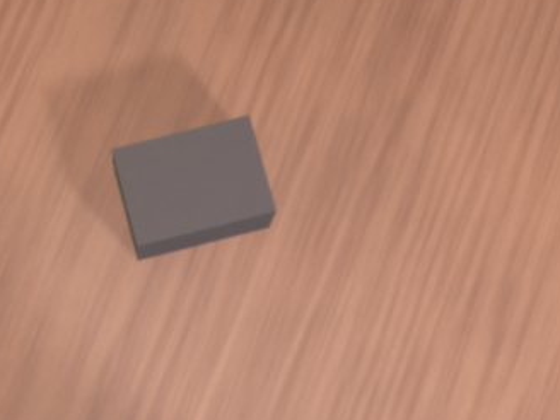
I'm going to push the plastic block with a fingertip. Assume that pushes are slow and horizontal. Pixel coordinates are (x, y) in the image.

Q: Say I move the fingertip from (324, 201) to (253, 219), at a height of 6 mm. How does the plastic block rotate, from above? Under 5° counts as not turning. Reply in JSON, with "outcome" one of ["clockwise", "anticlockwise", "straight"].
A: {"outcome": "clockwise"}
